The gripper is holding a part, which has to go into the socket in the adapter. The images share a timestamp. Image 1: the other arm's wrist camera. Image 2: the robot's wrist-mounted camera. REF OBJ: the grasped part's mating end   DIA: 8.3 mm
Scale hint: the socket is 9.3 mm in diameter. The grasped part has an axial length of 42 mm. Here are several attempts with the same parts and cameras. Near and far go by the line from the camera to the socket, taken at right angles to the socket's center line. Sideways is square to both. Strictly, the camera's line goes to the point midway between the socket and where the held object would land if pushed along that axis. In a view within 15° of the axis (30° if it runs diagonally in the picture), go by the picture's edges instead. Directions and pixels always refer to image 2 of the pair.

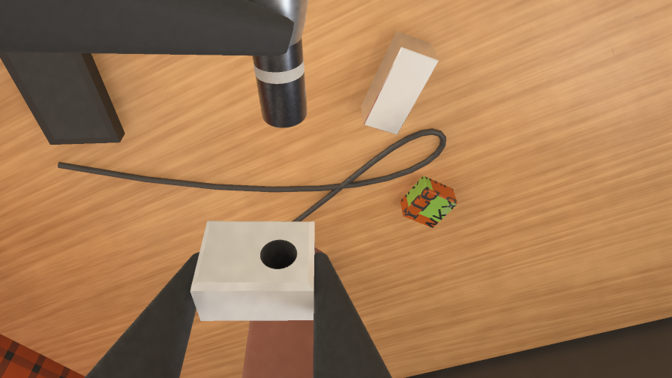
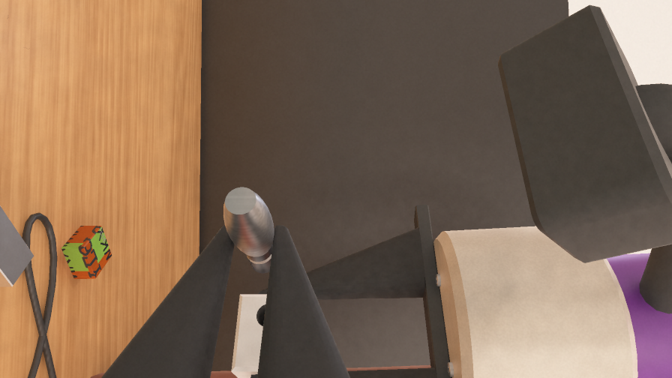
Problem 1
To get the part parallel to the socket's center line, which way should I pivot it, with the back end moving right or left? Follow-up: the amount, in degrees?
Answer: Right, 1°
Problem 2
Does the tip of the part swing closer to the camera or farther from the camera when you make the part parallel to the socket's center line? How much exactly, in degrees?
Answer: Closer, 3°
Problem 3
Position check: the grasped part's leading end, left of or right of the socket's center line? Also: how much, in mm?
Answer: Right, 5.0 mm
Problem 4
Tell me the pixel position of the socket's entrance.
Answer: (268, 315)

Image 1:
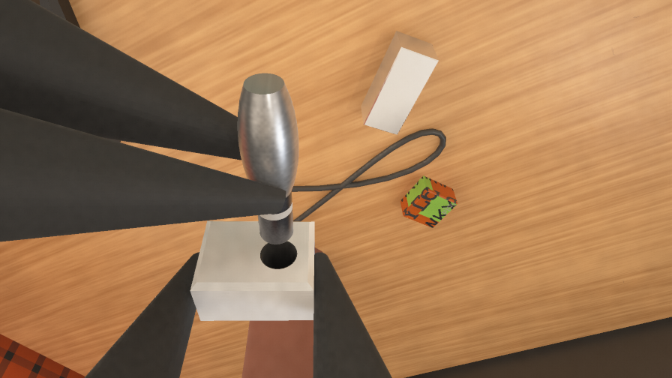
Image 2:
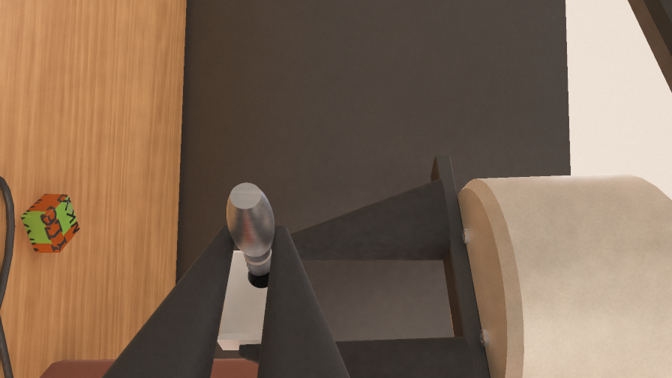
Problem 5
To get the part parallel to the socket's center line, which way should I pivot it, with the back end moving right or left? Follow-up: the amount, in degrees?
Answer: 0°
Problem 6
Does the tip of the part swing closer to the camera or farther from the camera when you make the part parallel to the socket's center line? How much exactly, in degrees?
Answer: 0°
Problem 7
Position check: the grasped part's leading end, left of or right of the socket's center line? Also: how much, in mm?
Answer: 0.0 mm
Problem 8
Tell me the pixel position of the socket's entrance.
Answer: (262, 274)

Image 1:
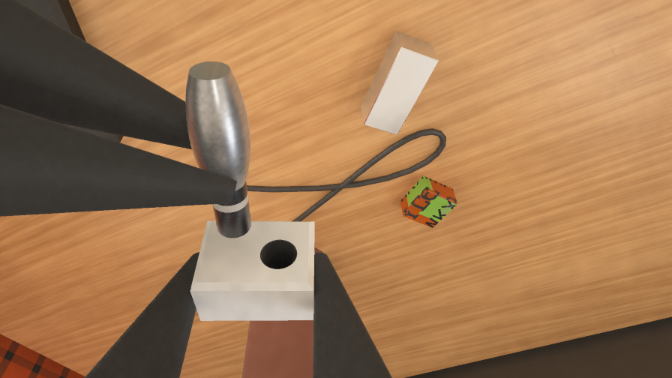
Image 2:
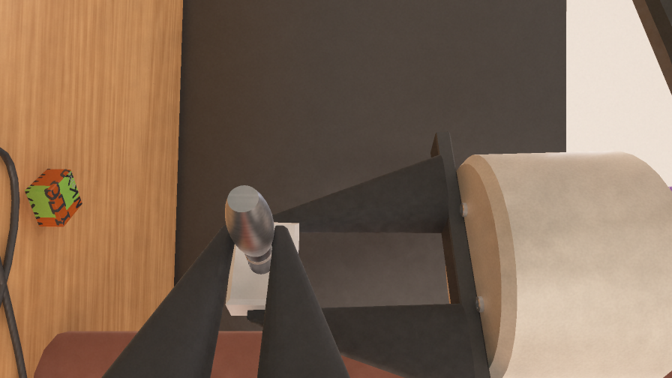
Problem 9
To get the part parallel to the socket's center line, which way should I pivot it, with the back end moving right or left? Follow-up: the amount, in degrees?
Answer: Right, 2°
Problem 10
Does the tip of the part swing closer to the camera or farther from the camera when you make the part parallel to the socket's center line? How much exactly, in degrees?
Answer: Farther, 1°
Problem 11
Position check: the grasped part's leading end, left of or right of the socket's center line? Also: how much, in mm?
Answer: Left, 3.2 mm
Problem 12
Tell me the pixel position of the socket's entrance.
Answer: (268, 244)
